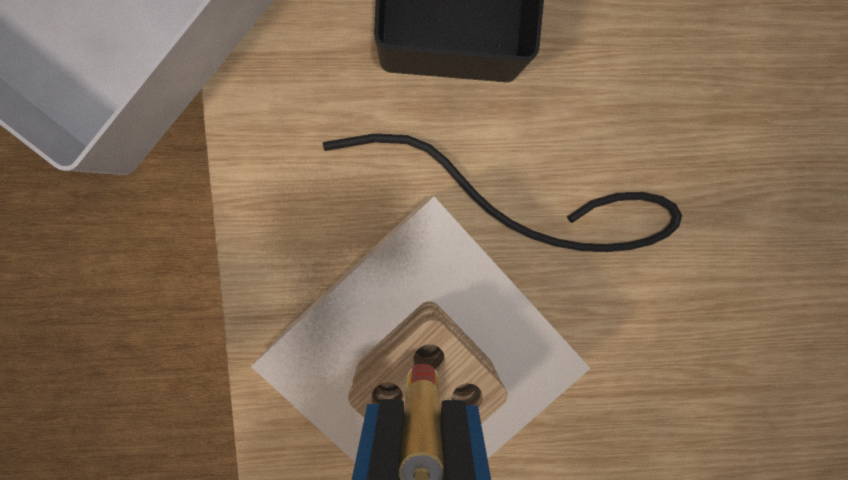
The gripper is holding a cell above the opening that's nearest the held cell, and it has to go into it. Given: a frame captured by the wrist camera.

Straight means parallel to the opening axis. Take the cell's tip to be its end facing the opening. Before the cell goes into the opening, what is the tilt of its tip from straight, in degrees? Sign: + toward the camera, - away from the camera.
+2°

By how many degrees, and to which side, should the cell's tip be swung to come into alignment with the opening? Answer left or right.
4 degrees, left

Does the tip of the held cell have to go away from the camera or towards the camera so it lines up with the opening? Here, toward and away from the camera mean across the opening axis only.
Away
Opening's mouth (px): (429, 359)
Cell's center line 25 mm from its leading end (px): (422, 416)
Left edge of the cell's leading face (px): (407, 379)
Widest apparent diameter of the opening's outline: 32 px
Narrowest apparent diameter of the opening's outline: 30 px
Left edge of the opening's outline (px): (413, 361)
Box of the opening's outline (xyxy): [413, 344, 445, 374]
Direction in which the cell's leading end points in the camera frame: [0.01, -0.16, 0.99]
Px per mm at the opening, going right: 1.9
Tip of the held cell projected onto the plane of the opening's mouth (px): (420, 352)
